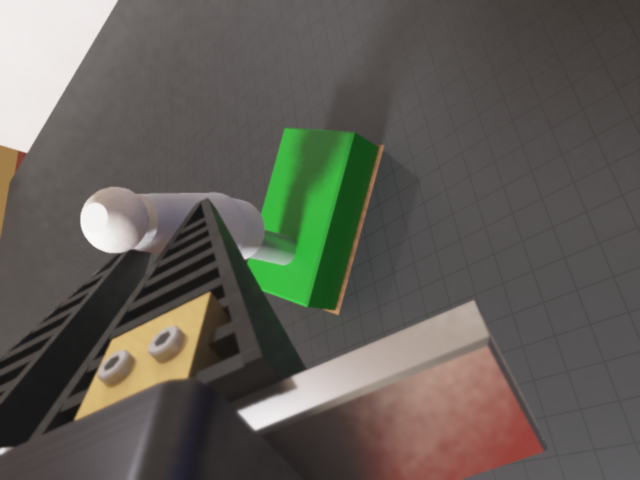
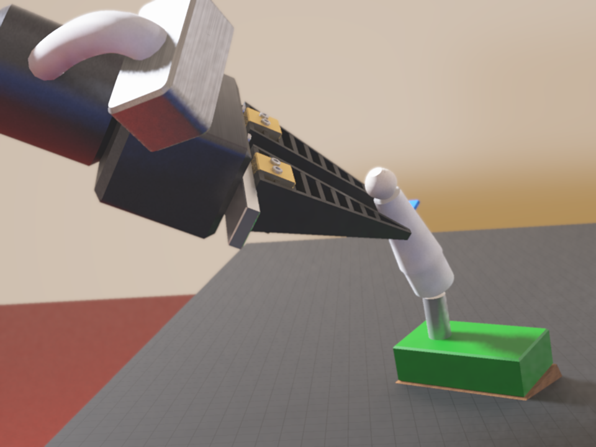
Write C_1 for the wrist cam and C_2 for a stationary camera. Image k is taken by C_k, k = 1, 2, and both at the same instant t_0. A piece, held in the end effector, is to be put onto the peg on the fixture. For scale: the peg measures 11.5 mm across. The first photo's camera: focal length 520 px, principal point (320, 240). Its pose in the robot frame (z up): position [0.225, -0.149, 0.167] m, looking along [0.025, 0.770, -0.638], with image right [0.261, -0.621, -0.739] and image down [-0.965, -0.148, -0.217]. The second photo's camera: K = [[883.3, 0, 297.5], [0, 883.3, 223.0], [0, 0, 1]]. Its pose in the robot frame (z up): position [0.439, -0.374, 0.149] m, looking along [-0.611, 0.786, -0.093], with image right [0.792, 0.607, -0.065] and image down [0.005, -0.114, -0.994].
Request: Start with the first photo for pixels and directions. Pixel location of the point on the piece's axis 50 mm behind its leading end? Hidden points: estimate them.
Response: (151, 223)

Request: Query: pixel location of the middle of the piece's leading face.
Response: (236, 230)

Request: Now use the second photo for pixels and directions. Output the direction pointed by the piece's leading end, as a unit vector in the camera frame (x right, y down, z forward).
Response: [0.46, 0.75, 0.47]

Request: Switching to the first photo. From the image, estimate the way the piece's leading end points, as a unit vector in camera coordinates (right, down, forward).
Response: [0.28, 0.02, 0.96]

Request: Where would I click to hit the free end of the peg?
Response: (244, 240)

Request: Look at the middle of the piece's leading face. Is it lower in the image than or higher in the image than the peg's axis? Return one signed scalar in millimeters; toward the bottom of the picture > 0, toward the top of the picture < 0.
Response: -3

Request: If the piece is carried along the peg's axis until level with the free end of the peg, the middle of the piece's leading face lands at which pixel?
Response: (251, 234)

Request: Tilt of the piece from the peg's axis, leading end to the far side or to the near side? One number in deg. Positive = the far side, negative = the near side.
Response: 23

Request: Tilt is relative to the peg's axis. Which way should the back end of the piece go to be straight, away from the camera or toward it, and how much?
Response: Away from the camera, 23 degrees.

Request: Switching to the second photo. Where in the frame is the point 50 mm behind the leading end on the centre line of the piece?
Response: (393, 206)

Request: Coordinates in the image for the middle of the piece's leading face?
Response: (434, 283)

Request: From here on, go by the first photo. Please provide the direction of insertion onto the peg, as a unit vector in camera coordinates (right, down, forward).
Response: [0.60, 0.18, 0.78]

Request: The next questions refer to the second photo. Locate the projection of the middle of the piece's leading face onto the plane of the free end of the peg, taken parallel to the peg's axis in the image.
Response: (436, 296)

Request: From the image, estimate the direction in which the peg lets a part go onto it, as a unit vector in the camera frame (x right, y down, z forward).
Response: [0.18, 0.95, 0.25]

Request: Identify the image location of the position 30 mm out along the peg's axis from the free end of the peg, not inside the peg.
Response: (424, 238)

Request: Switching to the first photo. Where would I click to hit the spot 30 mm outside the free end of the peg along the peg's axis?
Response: (176, 222)

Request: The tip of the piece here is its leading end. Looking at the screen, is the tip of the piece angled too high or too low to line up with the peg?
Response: Too high

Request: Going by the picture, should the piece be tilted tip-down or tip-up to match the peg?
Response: tip-down

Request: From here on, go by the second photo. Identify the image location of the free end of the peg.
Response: (433, 294)

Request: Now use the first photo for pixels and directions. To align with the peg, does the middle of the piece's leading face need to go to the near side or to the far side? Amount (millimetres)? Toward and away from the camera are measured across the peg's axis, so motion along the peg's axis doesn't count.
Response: Far side, 3 mm

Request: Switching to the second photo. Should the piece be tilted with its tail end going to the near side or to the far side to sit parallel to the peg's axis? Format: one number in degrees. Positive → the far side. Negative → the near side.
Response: 18

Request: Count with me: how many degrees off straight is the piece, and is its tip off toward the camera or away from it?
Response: 18 degrees, away from the camera.
